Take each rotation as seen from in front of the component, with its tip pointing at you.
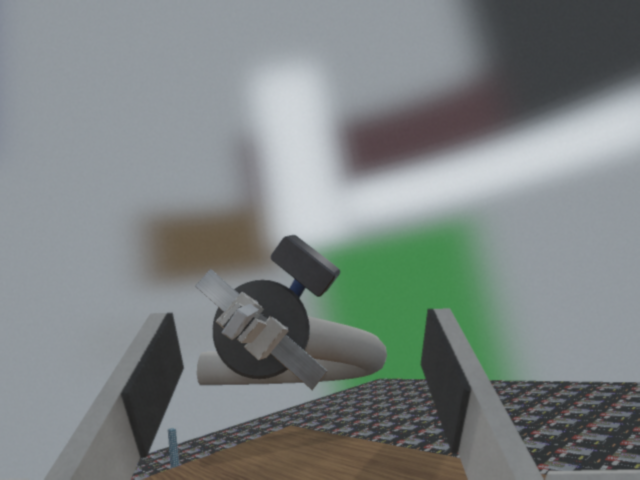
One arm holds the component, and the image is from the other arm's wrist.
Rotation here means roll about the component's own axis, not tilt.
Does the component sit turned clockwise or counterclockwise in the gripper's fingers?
counterclockwise
